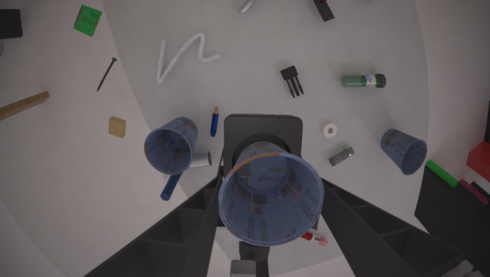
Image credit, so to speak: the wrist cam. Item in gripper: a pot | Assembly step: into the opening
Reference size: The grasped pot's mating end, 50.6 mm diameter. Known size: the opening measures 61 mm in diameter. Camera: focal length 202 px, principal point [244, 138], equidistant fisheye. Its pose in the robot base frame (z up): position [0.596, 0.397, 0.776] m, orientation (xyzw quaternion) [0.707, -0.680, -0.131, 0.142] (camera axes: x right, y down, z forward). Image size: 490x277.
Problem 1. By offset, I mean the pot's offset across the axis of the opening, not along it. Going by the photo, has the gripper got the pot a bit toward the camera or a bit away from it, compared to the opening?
A bit away from the camera, 2.8 mm.
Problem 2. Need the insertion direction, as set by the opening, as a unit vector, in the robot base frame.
[-0.21, -0.02, -0.98]
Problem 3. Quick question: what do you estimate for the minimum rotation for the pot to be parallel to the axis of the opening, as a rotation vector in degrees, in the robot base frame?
[0, 0, 0]
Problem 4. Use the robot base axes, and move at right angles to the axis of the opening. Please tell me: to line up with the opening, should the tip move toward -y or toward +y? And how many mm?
+y, 0.2 mm
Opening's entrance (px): [262, 163]
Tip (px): [262, 166]
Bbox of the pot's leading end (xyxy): [237, 141, 287, 189]
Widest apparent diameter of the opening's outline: 61 px
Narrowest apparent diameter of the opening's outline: 57 px
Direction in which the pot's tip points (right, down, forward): [0.00, -0.18, 0.98]
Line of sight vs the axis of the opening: 18°
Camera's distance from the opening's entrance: 20.1 cm
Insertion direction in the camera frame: [0.00, -0.18, 0.98]
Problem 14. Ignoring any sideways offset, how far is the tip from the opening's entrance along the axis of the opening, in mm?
Can't tell exactly at this size: about 0 to 6 mm. A closer look would settle it.
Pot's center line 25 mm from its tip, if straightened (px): [264, 175]
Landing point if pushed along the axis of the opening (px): [262, 166]
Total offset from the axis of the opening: 2.9 mm
